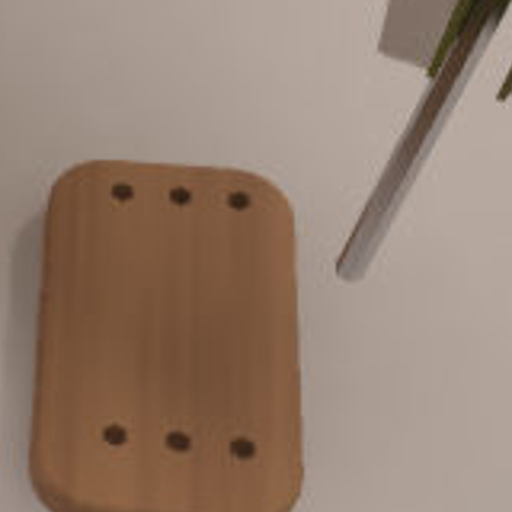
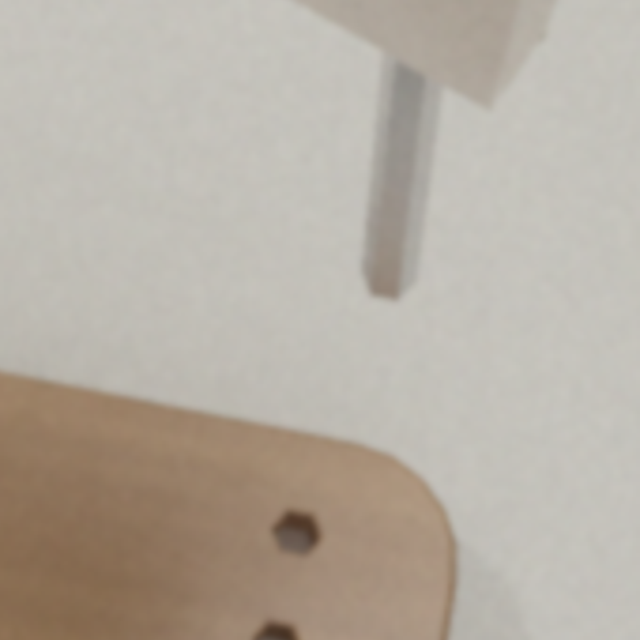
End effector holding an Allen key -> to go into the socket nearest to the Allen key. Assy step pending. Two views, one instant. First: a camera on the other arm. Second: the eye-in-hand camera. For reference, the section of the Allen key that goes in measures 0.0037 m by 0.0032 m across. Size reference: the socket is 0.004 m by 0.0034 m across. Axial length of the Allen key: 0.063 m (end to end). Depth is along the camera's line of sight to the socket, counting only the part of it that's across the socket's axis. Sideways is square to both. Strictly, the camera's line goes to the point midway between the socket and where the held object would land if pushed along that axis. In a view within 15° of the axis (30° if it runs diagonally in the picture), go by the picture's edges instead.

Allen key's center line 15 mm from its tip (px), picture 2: (402, 163)
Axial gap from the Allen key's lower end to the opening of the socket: 46 mm
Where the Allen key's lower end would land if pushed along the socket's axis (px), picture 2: (303, 505)

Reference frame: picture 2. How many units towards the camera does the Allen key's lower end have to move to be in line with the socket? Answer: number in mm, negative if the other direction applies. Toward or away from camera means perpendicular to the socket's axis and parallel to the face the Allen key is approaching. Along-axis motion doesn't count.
+2

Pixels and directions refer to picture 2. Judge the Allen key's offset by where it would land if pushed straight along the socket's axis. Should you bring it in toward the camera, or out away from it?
In toward the camera
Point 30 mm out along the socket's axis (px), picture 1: (294, 340)
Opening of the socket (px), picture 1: (242, 448)

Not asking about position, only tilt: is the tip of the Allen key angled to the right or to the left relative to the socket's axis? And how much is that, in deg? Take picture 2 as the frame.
6° right
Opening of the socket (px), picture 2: (297, 532)
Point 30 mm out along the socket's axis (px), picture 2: (347, 400)
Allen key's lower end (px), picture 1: (347, 272)
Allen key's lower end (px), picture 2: (388, 278)

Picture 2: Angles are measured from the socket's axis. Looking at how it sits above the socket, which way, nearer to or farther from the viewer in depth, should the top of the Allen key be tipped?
Toward the viewer

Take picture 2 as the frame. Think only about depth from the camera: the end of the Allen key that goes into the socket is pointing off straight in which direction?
Toward the camera
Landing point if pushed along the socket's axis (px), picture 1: (259, 450)
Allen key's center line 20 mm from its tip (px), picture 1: (406, 160)
